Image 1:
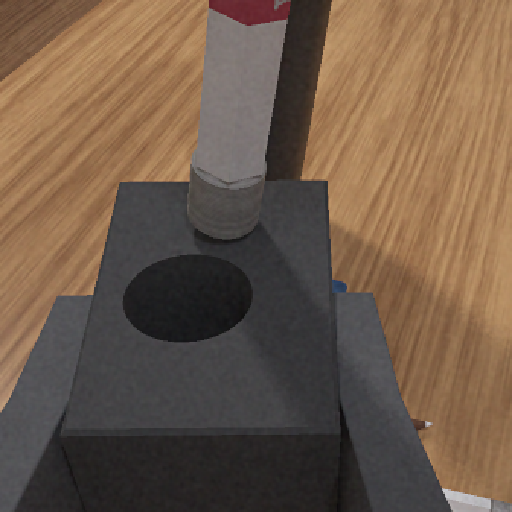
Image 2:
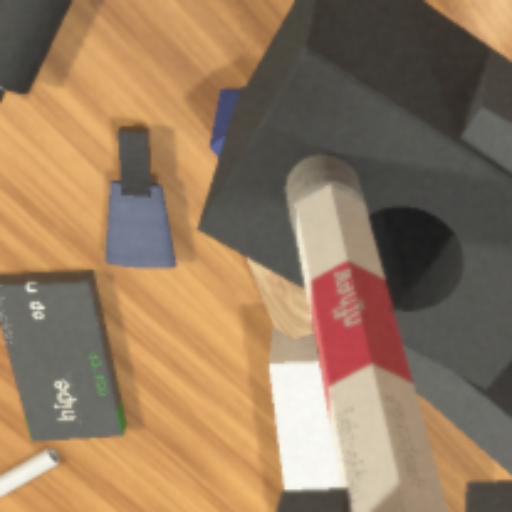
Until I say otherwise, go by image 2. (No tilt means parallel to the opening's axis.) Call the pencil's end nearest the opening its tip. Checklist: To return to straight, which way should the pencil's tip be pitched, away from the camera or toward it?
The tip should be pitched 6.4° toward the camera.
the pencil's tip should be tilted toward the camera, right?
yes
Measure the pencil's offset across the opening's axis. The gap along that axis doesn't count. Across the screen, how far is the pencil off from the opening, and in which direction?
13 mm to the left
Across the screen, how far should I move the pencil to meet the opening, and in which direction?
13 mm to the right
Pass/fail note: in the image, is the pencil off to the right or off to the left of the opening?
Off to the left
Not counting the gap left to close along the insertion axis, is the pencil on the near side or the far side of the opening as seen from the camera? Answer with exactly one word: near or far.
near
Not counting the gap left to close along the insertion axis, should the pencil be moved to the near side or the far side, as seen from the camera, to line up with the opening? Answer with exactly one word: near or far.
far
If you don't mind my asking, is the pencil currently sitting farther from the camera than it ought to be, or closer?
closer
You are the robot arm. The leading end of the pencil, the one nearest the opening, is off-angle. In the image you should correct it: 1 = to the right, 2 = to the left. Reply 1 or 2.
1
